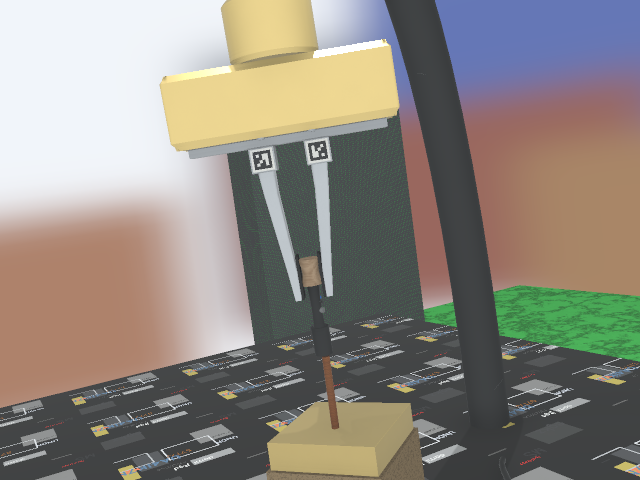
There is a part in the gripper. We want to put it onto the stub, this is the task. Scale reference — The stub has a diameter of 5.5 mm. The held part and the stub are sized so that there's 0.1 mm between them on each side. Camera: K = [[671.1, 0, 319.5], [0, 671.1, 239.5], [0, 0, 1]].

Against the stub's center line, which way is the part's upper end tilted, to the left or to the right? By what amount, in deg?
Left, 2°

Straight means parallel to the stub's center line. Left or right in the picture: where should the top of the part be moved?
Right

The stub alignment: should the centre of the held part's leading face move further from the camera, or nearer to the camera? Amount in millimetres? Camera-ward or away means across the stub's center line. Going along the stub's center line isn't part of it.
Unclear from this view: somewhere between 8.0 mm nearer and 5.0 mm further. A closer look or another angle would help.

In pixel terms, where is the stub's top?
(325, 356)

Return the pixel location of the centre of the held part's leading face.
(324, 353)

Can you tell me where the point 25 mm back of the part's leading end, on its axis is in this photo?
(318, 319)

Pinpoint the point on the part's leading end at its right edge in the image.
(333, 352)

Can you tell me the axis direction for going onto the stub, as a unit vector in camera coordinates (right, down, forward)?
[0.13, 0.99, 0.08]

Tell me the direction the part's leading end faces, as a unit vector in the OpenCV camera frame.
[0.16, 0.98, 0.12]

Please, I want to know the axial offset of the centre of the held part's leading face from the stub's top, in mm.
2.1 mm

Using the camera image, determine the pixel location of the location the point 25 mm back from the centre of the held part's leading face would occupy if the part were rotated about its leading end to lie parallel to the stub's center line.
(319, 319)

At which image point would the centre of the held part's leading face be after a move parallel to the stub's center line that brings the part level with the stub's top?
(324, 356)

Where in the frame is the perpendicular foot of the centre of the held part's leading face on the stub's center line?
(325, 353)
